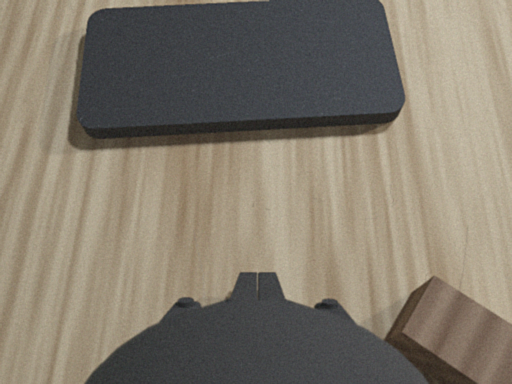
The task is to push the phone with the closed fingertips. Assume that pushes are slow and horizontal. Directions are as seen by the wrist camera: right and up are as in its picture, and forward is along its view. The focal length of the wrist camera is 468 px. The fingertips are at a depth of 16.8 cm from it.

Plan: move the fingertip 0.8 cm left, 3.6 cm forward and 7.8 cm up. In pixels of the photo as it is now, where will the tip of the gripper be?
(238, 90)

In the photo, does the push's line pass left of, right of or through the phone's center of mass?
Through it

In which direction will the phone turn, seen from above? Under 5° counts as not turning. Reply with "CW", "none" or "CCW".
none

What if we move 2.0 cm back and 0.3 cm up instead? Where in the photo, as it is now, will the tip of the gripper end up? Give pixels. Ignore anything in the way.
(258, 288)

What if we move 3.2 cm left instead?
(168, 285)
